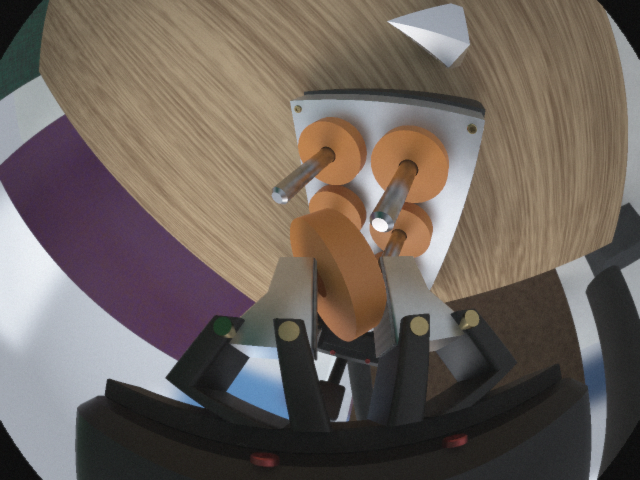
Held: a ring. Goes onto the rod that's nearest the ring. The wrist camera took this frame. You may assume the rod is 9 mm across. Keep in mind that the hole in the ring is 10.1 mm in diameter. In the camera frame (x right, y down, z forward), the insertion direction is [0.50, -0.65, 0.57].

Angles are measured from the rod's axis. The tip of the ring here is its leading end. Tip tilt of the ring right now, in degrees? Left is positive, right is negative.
-31°

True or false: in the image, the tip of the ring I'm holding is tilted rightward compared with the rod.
True

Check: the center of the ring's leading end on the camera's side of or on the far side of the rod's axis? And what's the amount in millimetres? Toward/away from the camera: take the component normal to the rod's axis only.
far side, 5.6 mm

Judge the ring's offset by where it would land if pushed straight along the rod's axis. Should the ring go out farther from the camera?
No

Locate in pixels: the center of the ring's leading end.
[345, 269]

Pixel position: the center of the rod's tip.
[379, 225]

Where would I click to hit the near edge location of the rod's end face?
[383, 219]

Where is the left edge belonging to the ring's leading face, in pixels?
[315, 221]

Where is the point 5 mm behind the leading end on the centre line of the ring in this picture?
[331, 276]

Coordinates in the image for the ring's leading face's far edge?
[334, 292]

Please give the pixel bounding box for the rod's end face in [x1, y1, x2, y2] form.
[372, 218, 387, 231]

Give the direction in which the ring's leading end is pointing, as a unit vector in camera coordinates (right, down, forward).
[0.87, -0.34, 0.35]

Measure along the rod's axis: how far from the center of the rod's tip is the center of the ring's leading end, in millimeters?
19.0 mm

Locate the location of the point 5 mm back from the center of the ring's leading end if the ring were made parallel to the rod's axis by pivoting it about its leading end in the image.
[337, 281]

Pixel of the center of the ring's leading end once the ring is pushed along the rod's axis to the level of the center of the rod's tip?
[367, 231]

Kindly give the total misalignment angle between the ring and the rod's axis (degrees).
31 degrees
